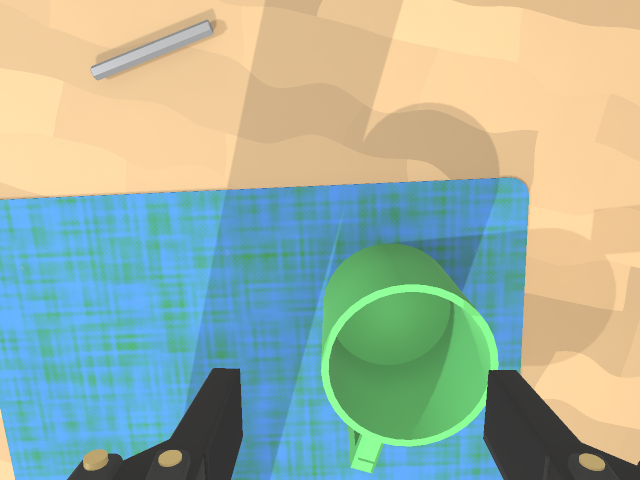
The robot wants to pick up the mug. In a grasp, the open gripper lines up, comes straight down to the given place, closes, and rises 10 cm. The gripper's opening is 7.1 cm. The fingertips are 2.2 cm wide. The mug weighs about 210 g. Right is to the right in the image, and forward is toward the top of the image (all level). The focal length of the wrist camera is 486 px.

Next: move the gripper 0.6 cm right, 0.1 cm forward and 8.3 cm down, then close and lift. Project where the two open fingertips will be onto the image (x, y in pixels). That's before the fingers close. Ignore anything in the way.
(285, 302) and (441, 303)

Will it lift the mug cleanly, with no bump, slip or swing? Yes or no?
No

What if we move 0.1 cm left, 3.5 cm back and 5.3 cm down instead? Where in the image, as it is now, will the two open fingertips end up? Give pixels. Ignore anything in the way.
(265, 409) and (436, 410)

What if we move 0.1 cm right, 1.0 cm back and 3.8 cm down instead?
(262, 370) and (453, 371)
